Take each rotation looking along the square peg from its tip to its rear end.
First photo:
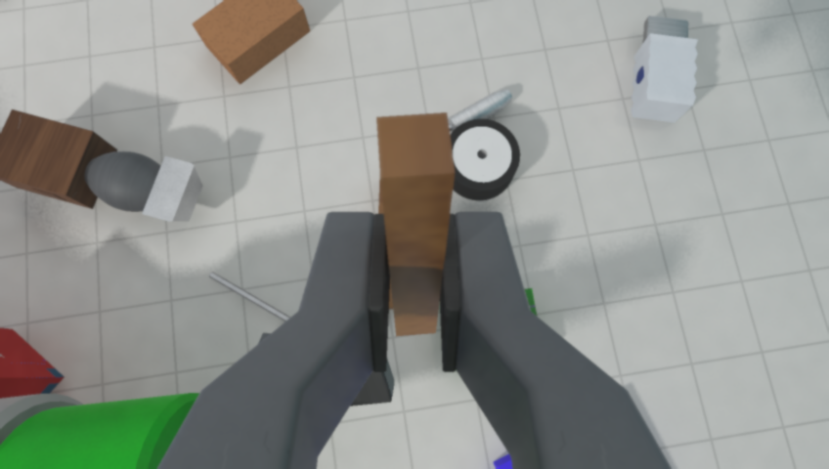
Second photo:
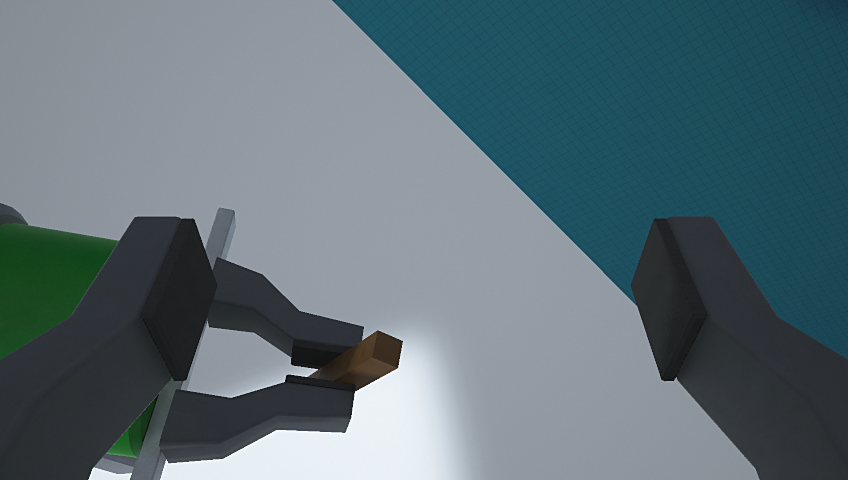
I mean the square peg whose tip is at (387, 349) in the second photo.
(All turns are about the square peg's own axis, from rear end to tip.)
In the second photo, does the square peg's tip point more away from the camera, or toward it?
toward
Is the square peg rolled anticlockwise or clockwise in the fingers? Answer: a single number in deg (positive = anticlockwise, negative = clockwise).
-4.7
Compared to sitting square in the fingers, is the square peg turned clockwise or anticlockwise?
clockwise
